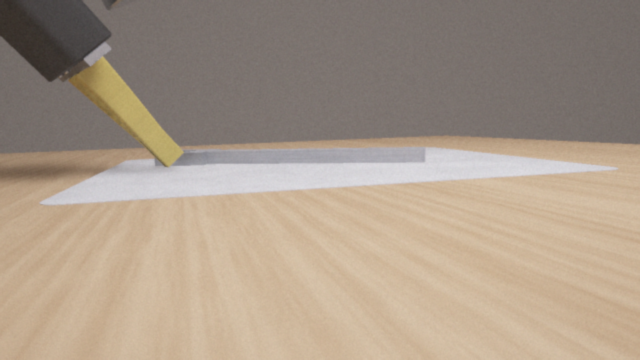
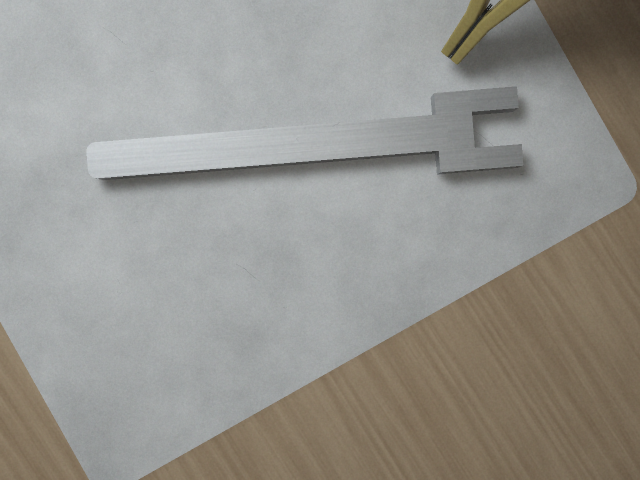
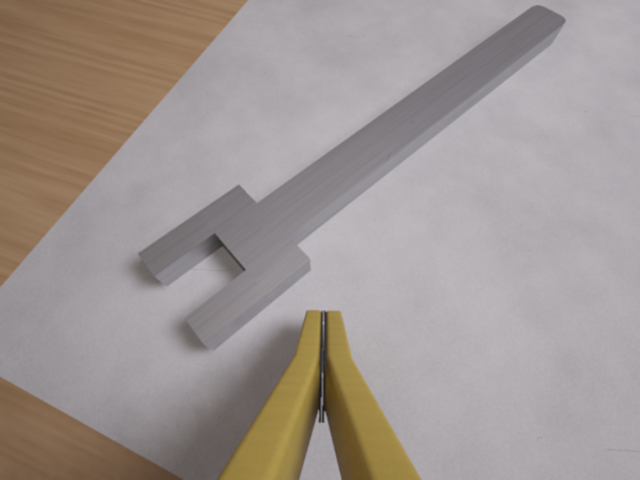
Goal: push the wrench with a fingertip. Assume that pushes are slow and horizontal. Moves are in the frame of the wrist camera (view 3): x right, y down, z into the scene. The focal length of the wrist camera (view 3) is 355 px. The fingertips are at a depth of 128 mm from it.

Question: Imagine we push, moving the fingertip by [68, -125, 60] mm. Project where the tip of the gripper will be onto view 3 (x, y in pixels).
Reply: [449, 69]

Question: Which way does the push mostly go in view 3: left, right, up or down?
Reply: up

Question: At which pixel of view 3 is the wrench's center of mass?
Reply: [383, 144]

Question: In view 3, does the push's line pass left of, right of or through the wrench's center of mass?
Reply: Right of it

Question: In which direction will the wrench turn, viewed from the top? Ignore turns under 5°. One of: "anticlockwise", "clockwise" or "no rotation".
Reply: anticlockwise

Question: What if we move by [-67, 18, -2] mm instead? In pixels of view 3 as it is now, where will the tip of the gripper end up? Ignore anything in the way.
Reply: [134, 387]
